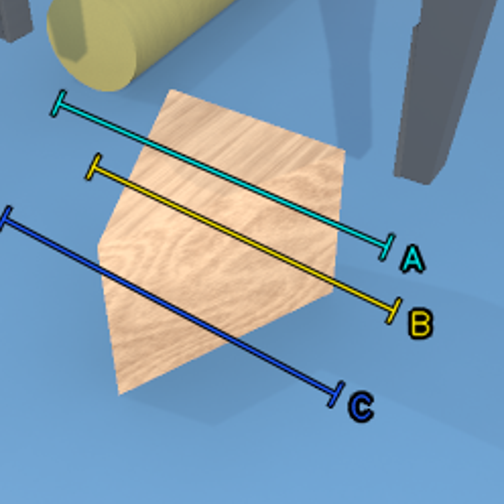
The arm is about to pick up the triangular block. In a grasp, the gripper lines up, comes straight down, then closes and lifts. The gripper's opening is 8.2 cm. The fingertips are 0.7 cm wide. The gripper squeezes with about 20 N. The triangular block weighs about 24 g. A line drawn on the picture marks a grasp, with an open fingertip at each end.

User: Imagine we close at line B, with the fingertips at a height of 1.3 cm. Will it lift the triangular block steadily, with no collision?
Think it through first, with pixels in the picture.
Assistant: Open fingertips: [93, 167] and [393, 310]
Way in: clear.
The fingers overlap it by 2.5 cm from their tips.
Width at the pads: 3.7 cm
Once gripped, the pads press on it about 25° from head-on.
Weight: about 24 g
Center of mass: [211, 232], 0.8 cm horizontally from the middle of where it's gripped
The pads can hold that.
Answer: Yes
